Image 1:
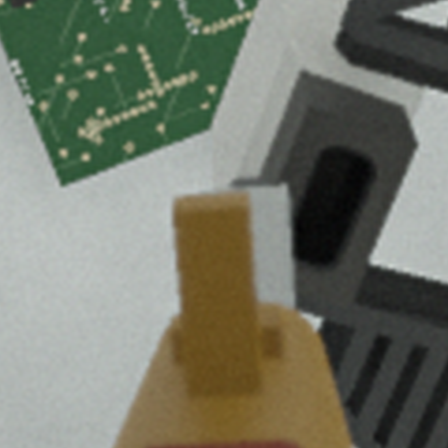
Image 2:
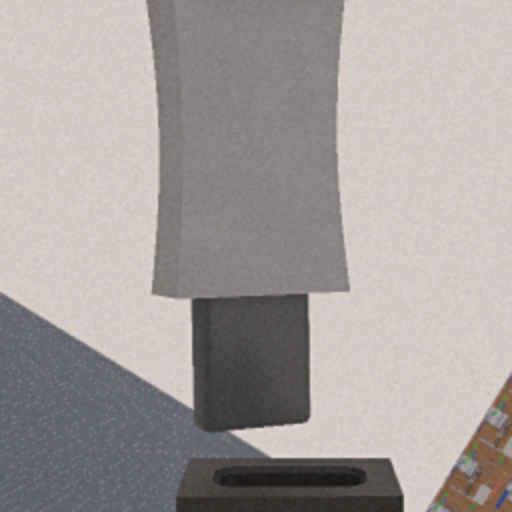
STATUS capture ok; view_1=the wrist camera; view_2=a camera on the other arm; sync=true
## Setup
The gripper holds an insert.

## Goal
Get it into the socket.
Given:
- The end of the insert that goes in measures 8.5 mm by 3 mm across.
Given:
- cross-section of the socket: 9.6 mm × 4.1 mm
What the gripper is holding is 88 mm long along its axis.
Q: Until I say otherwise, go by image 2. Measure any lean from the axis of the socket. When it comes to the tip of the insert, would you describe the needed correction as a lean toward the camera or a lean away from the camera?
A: Away
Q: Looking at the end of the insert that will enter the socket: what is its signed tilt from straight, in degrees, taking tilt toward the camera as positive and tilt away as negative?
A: 2°
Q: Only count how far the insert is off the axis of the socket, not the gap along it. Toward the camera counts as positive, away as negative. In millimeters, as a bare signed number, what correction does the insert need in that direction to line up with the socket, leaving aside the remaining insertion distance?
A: 5.4
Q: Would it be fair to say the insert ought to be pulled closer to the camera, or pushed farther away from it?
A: pulled
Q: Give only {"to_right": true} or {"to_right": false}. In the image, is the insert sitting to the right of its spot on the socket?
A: {"to_right": false}
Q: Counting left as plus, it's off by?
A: 2.6 mm
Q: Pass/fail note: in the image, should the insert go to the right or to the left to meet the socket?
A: To the right
